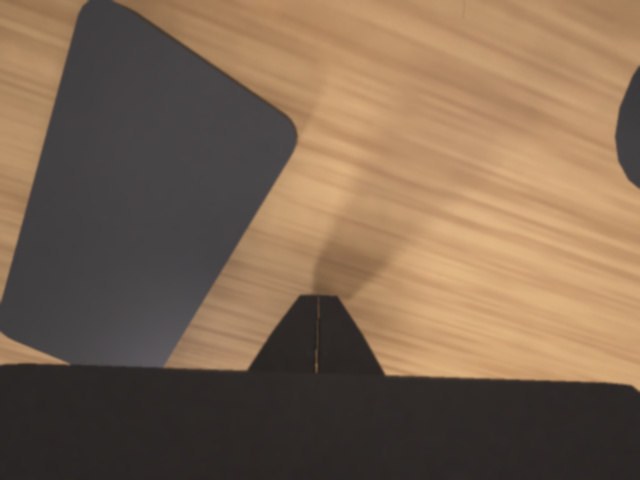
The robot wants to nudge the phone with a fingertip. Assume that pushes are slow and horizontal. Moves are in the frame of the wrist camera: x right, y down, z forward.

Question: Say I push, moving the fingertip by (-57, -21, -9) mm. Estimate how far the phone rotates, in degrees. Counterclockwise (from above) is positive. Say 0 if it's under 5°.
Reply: 0
